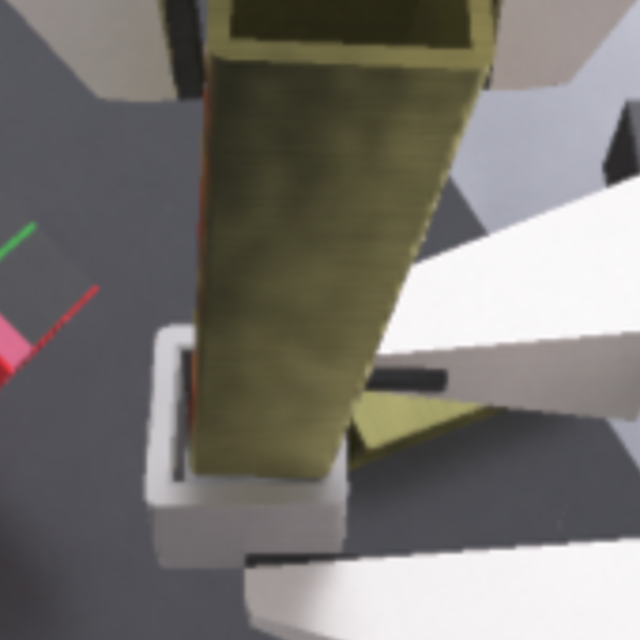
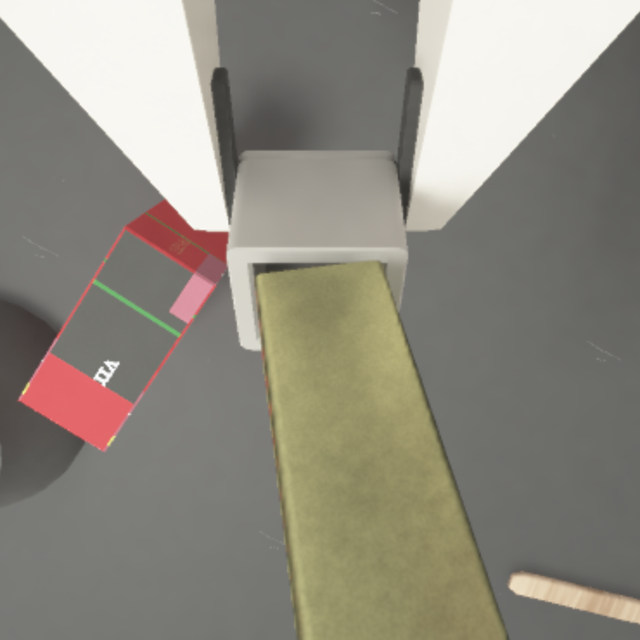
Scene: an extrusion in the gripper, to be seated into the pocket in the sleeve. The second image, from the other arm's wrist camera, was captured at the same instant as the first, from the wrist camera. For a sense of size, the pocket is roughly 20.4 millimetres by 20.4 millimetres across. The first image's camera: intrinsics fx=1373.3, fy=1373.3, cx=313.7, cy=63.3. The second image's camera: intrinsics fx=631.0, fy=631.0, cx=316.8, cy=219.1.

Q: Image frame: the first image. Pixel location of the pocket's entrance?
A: [247, 411]
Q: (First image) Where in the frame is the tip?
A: [261, 406]
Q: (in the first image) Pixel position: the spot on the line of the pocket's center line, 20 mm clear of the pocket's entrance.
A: [244, 343]
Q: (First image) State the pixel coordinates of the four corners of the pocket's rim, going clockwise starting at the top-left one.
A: [180, 348], [317, 347], [319, 479], [173, 479]
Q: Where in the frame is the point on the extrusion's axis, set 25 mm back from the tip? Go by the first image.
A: [272, 347]
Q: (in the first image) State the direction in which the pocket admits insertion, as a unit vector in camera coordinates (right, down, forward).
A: [-0.02, 0.64, 0.77]
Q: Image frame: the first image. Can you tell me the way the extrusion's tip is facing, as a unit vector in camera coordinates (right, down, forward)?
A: [-0.09, 0.51, 0.86]
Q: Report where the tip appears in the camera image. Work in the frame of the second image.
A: [319, 309]
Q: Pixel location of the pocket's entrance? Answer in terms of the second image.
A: [317, 305]
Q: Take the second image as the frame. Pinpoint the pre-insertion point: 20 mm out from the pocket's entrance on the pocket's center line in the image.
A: [317, 416]
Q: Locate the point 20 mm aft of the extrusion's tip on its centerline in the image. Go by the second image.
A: [343, 418]
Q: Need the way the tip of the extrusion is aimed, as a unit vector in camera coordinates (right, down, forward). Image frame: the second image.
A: [-0.16, -0.66, 0.74]
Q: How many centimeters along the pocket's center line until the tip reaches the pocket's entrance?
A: 0.24 cm
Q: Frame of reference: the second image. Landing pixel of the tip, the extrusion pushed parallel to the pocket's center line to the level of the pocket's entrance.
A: [319, 297]
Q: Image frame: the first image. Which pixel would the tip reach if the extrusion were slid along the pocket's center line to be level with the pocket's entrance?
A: [261, 413]
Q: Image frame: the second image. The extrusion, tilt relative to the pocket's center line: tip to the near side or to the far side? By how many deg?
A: 4 degrees to the far side
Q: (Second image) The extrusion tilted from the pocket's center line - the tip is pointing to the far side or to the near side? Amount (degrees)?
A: 4 degrees to the far side
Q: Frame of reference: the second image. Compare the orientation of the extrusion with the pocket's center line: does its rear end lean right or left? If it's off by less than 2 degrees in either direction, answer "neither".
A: Right
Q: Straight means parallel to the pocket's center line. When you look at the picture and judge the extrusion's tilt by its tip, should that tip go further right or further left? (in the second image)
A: The tip should go further right.
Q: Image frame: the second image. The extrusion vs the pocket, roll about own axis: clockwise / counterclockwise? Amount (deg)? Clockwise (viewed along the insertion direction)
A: 0 degrees
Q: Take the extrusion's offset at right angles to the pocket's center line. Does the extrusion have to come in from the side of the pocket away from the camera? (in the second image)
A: No
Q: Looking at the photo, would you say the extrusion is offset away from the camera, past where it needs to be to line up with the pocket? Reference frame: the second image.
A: No
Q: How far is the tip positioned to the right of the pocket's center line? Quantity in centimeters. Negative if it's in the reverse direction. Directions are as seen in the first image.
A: +0.20
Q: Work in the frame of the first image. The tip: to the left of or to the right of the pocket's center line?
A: Right
